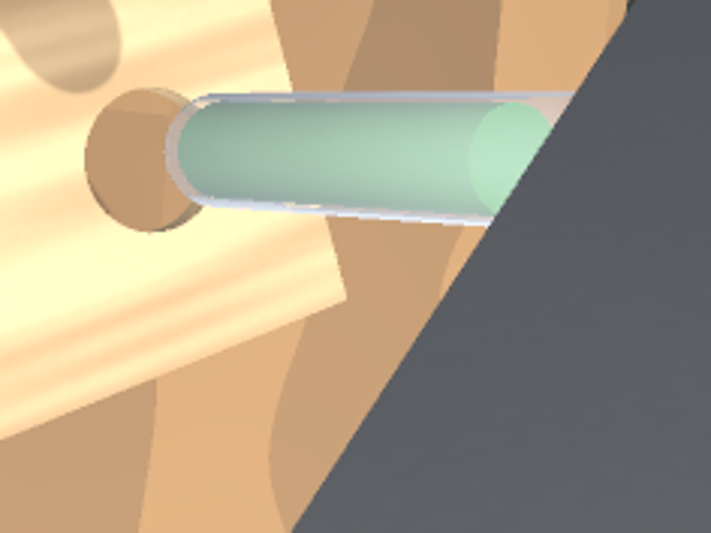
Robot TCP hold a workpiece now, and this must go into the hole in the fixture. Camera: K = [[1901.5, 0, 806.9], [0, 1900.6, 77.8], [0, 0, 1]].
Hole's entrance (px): [153, 159]
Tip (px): [211, 149]
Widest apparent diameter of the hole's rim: 145 px
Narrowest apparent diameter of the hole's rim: 134 px
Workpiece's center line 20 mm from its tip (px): [359, 154]
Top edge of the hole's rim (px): [147, 87]
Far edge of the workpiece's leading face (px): [256, 145]
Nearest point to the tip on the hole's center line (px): [218, 154]
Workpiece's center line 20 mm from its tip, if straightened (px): [356, 137]
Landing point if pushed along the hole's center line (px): [147, 155]
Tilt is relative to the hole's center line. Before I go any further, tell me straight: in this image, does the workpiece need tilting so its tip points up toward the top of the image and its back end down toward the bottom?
No
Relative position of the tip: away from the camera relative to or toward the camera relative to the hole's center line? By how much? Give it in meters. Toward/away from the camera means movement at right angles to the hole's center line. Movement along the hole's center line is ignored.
Toward, 0.0005 m
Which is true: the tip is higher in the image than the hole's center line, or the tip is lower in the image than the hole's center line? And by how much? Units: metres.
Higher, 0.0004 m
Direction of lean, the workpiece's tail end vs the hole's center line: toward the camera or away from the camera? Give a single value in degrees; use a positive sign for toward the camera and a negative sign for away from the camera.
-0.7
